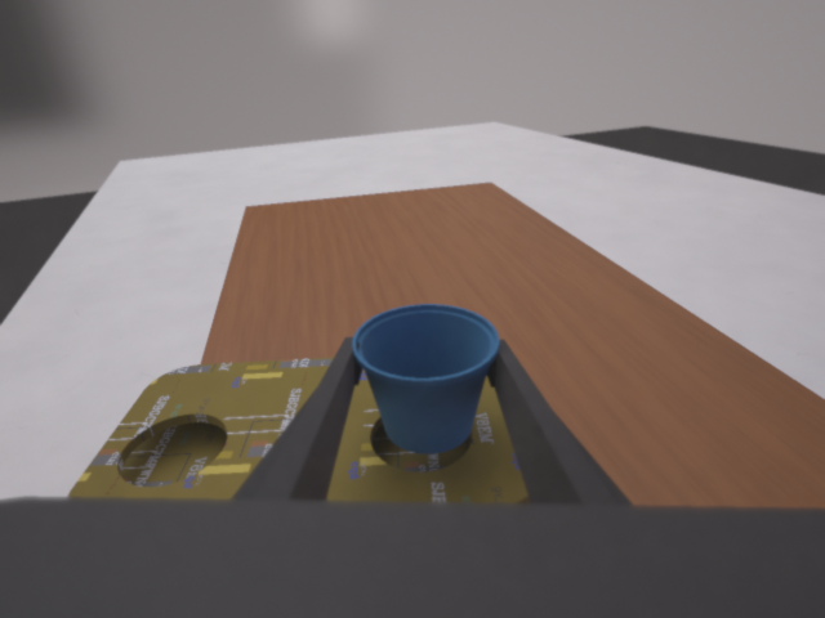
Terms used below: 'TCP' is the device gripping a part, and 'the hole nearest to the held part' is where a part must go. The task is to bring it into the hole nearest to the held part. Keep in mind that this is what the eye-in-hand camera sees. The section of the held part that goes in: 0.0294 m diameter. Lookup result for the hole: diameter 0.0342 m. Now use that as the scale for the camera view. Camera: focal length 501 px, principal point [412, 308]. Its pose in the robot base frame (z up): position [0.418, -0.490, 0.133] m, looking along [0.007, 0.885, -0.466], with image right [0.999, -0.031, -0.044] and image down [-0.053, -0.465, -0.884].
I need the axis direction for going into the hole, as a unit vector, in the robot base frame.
[0.00, 0.00, -1.00]
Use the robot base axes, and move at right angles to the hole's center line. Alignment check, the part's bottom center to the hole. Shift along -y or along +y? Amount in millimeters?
2.2 mm -y
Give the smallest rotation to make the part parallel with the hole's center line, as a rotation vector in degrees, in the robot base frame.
[0, 0, 0]
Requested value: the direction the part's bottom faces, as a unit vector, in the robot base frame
[0.00, 0.00, -1.00]
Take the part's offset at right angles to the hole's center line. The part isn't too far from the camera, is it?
Yes, it is.
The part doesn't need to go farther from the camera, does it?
No, it doesn't.
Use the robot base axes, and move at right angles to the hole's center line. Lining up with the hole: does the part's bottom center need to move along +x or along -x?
-x
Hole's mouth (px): [421, 433]
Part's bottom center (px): [428, 422]
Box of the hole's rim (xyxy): [370, 401, 472, 471]
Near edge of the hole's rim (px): [422, 471]
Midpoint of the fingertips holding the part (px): [424, 350]
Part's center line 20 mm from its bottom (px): [426, 373]
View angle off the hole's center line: 48°
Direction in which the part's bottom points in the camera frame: [0.04, 0.88, 0.47]
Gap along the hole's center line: 2.6 mm
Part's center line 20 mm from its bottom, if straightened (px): [426, 373]
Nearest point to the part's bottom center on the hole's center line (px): [420, 427]
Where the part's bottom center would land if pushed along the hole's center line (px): [428, 428]
